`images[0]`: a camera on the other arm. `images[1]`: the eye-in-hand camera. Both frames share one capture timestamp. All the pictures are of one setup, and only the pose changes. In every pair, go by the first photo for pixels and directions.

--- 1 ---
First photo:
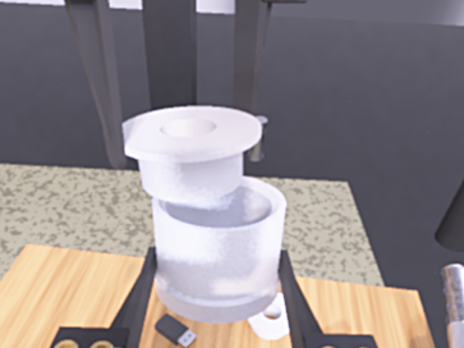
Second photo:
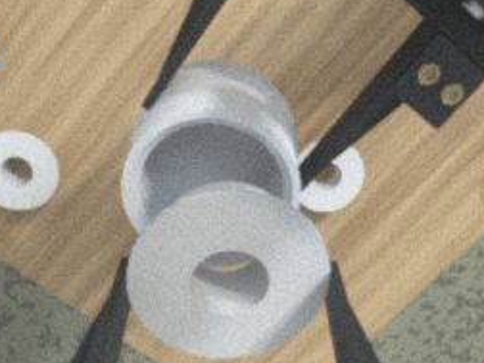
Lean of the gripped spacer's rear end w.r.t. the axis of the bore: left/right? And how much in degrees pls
left, 3 deg

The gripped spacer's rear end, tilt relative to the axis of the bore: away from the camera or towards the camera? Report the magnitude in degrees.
towards, 3 deg

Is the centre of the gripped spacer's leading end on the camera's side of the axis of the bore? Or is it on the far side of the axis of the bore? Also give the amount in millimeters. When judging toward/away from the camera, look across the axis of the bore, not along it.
far side, 6.6 mm

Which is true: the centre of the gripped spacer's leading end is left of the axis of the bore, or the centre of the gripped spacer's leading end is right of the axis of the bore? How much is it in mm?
left, 8.5 mm
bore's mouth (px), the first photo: (219, 198)
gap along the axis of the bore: 4.1 mm

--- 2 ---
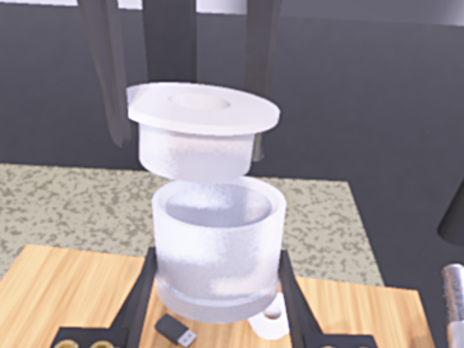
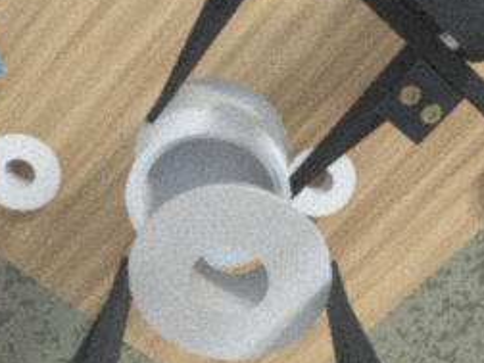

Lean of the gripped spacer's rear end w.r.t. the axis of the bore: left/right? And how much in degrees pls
right, 5 deg

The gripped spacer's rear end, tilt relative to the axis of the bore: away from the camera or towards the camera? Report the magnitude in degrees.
towards, 2 deg

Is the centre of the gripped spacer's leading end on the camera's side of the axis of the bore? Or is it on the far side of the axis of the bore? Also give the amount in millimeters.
camera's side, 1.0 mm

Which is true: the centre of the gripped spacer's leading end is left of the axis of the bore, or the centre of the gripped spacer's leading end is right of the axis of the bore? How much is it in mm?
left, 7.2 mm
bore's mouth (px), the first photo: (219, 198)
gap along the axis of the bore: 13.0 mm

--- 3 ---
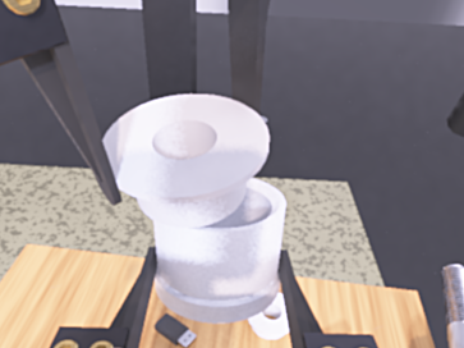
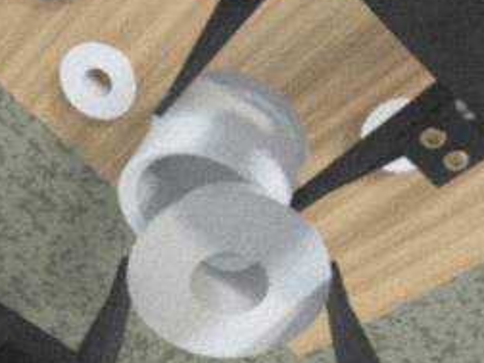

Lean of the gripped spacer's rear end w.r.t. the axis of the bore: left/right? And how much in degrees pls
left, 5 deg

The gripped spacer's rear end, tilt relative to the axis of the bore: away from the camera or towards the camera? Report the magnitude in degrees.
towards, 19 deg

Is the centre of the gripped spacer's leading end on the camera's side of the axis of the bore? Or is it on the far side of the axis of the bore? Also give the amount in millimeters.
camera's side, 6.1 mm

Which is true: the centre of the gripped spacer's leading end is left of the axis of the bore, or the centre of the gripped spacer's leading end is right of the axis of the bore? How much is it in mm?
left, 8.3 mm
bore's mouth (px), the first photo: (219, 198)
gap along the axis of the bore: 6.6 mm

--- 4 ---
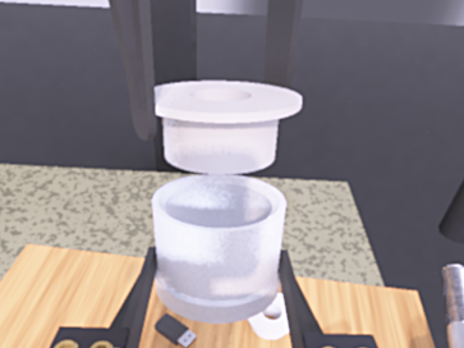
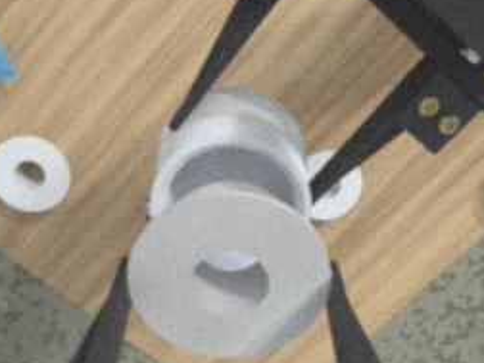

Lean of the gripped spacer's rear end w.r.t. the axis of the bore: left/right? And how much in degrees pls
0 deg

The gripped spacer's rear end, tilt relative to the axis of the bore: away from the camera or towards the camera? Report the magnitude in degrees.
0 deg

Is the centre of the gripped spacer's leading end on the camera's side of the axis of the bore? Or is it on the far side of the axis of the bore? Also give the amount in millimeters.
0.0 mm

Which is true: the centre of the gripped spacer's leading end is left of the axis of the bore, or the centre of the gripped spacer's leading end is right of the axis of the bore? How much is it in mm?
0.0 mm
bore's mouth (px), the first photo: (219, 198)
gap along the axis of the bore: 14.4 mm

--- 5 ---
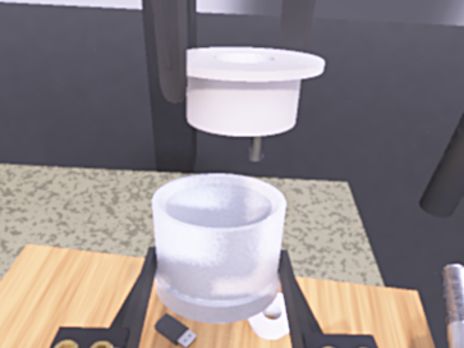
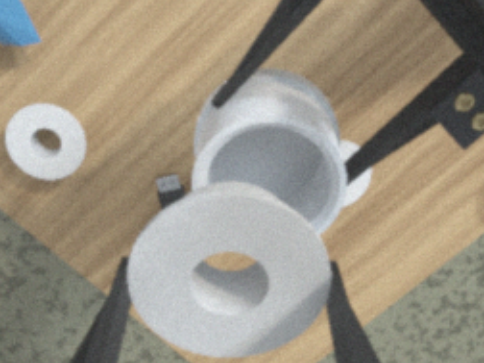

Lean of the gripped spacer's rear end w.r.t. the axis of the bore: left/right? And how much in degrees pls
0 deg

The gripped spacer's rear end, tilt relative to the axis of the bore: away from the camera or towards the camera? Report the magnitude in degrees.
towards, 2 deg

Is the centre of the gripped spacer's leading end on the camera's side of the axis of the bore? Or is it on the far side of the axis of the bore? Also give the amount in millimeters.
far side, 7.8 mm

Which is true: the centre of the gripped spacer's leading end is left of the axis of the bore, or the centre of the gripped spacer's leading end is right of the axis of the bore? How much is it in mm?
right, 5.9 mm
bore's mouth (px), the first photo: (219, 198)
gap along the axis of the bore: 22.8 mm

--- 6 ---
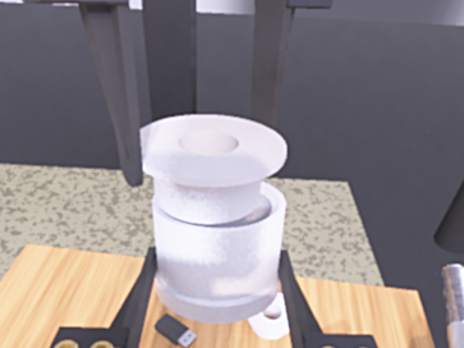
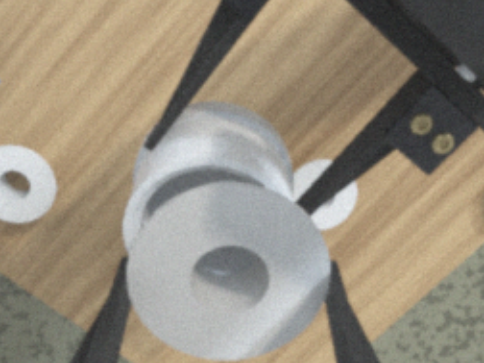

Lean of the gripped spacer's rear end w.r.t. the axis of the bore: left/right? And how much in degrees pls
right, 1 deg

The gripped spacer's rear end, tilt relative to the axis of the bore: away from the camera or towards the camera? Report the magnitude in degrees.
towards, 6 deg

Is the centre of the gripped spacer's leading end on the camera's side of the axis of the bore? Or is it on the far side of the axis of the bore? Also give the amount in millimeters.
camera's side, 2.3 mm

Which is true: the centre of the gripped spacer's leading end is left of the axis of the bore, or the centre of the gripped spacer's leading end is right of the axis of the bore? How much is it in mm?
left, 3.5 mm
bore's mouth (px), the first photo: (219, 198)
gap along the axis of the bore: 2.7 mm
